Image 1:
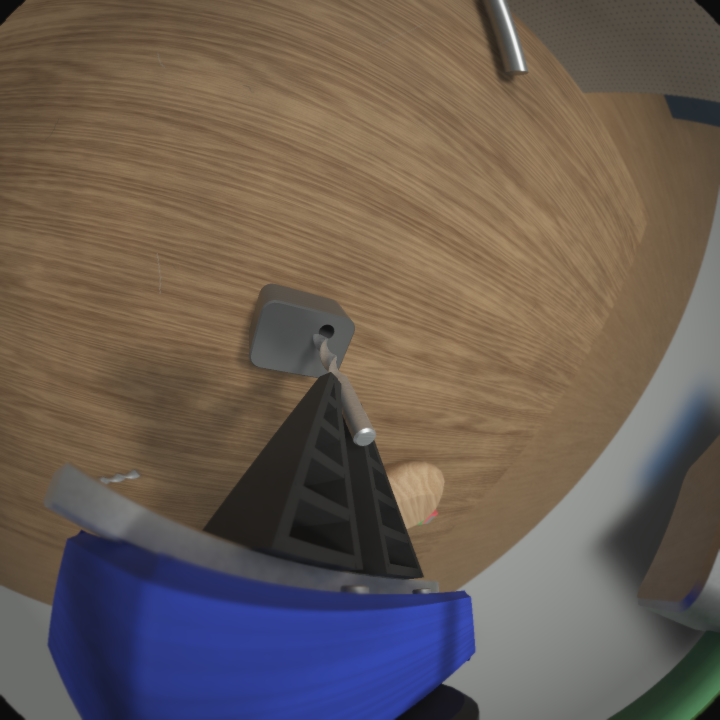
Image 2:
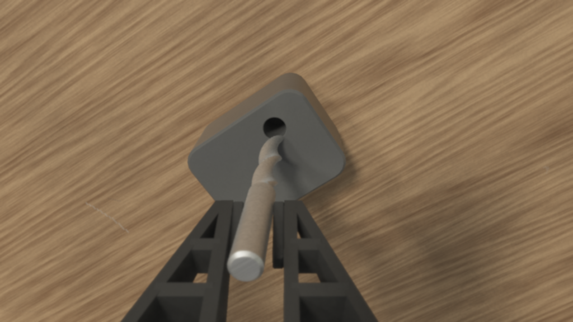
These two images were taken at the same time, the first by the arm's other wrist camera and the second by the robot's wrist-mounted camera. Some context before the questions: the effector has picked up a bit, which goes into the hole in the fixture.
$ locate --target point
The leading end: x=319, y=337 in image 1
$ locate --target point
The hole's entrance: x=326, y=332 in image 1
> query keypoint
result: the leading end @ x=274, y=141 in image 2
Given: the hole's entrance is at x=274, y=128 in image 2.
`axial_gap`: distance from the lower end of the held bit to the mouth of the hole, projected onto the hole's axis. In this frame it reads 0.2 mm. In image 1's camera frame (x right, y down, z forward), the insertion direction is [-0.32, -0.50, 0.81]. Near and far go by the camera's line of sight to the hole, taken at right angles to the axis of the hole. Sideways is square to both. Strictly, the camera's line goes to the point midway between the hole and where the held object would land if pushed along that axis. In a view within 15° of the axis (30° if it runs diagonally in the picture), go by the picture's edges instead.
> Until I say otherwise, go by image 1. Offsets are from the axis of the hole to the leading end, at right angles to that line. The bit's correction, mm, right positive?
4.2 mm
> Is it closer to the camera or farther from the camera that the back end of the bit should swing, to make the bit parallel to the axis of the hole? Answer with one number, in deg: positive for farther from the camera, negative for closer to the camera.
1.6
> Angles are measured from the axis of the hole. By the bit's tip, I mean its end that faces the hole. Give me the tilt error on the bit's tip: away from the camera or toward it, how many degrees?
Away from the camera, 1.6°
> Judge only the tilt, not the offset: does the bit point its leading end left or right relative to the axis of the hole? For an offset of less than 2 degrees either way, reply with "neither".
neither
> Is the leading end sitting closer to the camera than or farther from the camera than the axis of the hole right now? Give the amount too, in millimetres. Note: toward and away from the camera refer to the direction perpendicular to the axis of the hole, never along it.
0.7 mm farther
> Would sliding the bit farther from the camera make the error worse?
Yes
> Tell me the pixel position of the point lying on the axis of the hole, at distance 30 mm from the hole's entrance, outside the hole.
x=344, y=364
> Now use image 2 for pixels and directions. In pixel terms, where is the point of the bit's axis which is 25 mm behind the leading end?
x=266, y=172
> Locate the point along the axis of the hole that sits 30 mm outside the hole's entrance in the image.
x=269, y=164
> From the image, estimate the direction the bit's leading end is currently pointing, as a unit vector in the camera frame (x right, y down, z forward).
[0.05, -0.38, 0.92]
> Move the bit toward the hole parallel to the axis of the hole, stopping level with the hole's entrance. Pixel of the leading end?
x=274, y=141
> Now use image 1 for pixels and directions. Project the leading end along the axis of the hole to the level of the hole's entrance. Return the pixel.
x=319, y=337
